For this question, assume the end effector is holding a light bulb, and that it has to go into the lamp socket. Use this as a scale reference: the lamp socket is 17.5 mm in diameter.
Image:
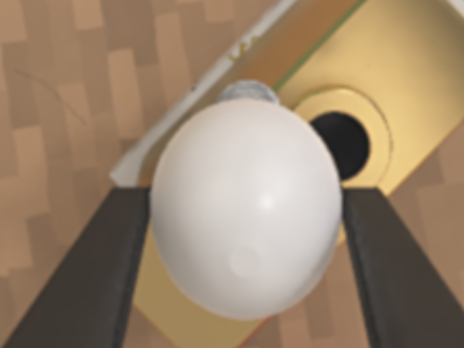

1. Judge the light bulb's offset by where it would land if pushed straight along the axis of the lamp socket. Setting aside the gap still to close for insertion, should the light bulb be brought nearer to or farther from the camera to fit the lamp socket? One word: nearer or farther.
farther
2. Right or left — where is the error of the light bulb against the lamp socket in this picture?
Left
